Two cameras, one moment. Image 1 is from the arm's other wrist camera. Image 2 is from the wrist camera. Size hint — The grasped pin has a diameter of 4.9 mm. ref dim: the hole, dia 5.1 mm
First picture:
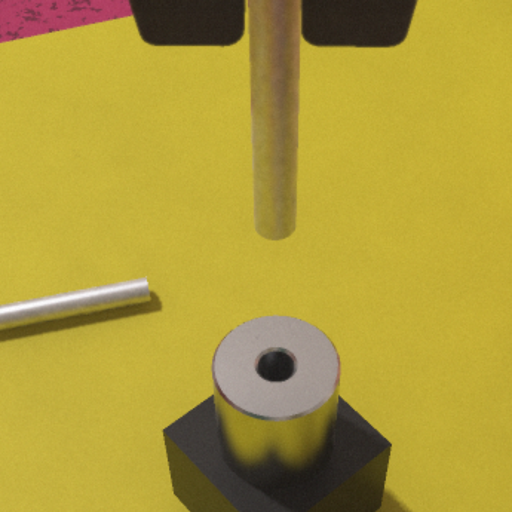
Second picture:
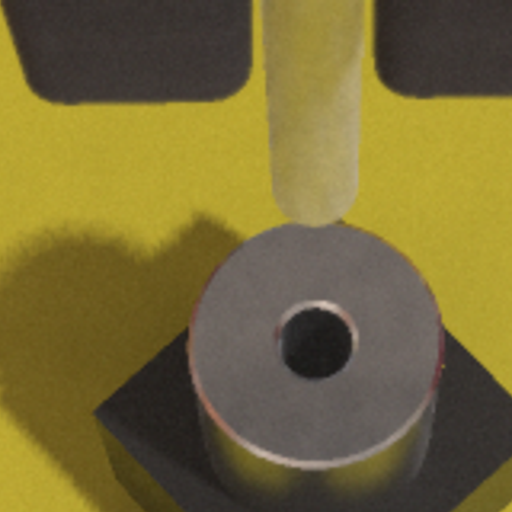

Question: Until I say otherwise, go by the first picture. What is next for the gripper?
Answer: It's lined up and straight, so push it straight in.
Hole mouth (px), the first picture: (276, 364)
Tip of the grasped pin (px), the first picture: (275, 224)
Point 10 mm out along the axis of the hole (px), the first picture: (275, 320)
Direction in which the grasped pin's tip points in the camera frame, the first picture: [0.02, 0.58, 0.82]
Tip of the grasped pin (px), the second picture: (314, 185)
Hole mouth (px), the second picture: (315, 341)
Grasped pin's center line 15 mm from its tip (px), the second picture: (313, 68)
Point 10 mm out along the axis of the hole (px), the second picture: (315, 292)
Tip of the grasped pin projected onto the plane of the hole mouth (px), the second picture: (316, 342)
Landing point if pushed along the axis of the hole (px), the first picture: (275, 364)
